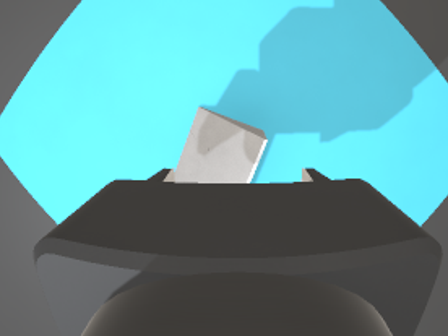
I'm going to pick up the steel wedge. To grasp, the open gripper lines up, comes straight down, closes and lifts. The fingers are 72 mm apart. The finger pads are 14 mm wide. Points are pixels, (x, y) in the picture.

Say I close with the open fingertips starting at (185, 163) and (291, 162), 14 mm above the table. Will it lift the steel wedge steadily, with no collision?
No
